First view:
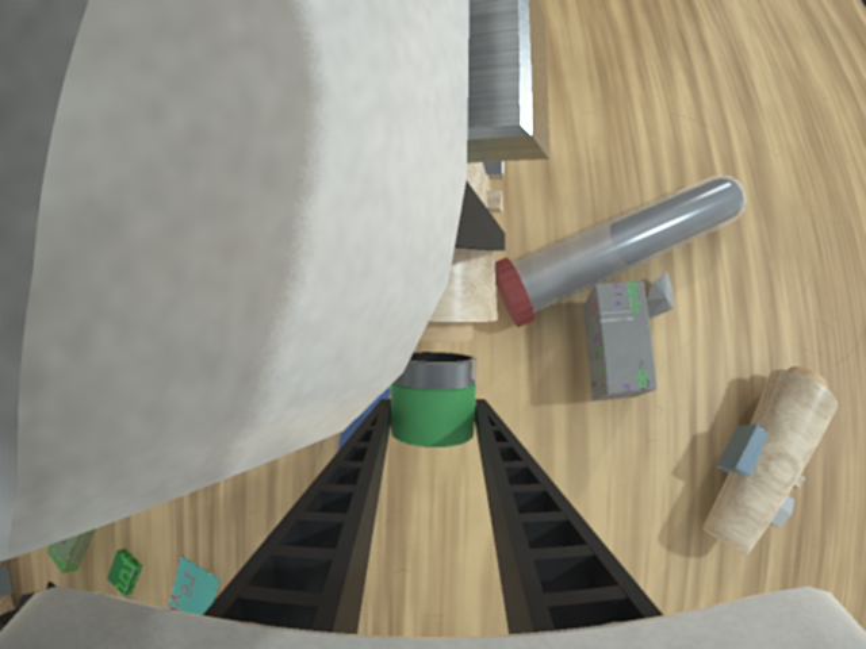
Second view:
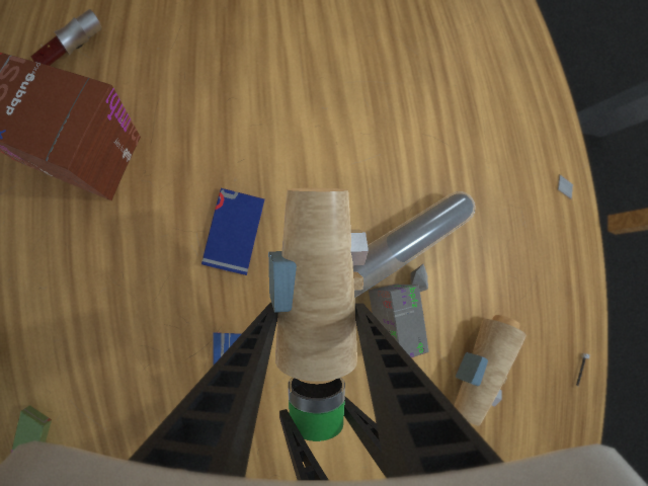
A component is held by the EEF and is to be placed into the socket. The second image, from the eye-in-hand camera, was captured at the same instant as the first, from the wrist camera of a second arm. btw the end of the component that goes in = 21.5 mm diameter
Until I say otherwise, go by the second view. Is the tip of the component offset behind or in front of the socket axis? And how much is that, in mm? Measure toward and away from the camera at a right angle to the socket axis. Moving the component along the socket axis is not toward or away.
1.8 mm behind
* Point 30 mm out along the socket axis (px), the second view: (317, 321)
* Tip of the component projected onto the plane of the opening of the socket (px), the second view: (316, 381)
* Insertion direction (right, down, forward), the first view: [-0.03, 1.00, 0.07]
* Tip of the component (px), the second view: (316, 371)
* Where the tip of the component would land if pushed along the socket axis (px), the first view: (436, 356)
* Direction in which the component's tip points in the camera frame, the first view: [-0.03, 1.00, 0.07]
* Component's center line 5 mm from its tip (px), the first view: (437, 321)
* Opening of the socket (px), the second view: (316, 383)
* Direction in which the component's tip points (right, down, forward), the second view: [-0.01, 0.98, 0.20]
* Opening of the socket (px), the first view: (434, 356)
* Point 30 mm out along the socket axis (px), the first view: (437, 254)
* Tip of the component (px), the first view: (437, 338)
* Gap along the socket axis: 5.3 mm
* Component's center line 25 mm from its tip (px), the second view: (316, 319)
